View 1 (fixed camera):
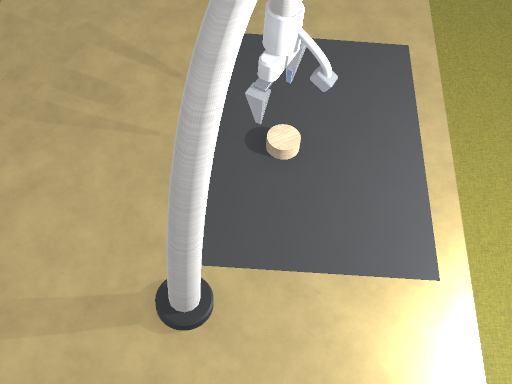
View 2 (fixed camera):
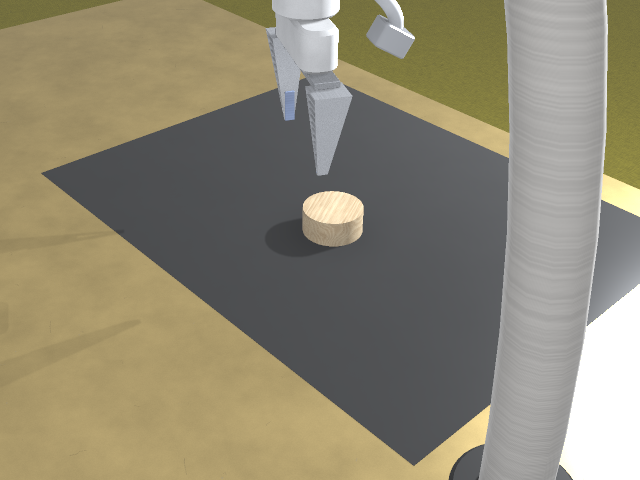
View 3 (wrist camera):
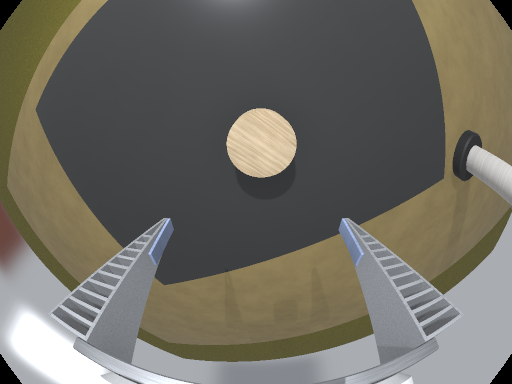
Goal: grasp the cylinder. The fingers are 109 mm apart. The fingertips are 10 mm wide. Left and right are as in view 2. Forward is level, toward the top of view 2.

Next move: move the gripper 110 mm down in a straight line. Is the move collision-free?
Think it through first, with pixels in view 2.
Path of the gripper's tip: (304, 144) to (303, 238)
Height above the table: 100 mm to -10 mm
After 101 mm, a finger hits the table at (315, 262).
Answer: No.
